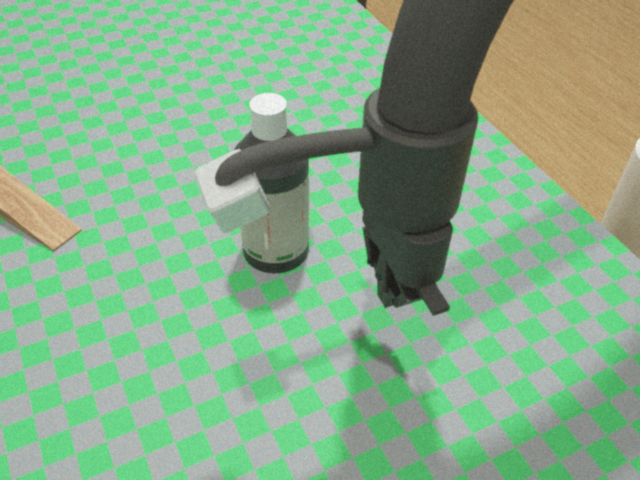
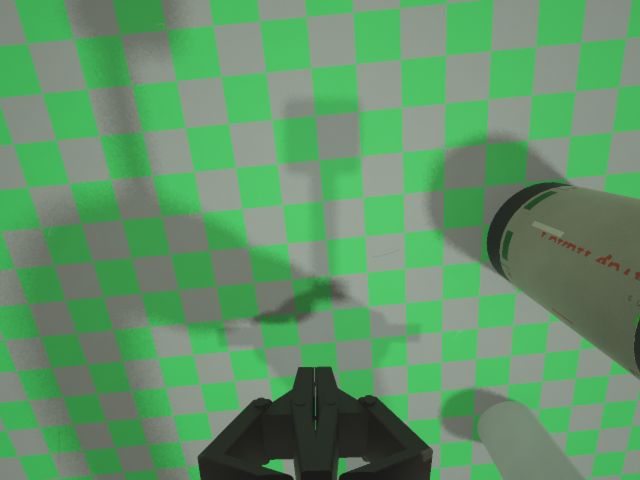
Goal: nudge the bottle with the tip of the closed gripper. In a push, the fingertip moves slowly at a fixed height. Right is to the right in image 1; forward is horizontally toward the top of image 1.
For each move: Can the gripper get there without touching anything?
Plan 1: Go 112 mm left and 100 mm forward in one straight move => No
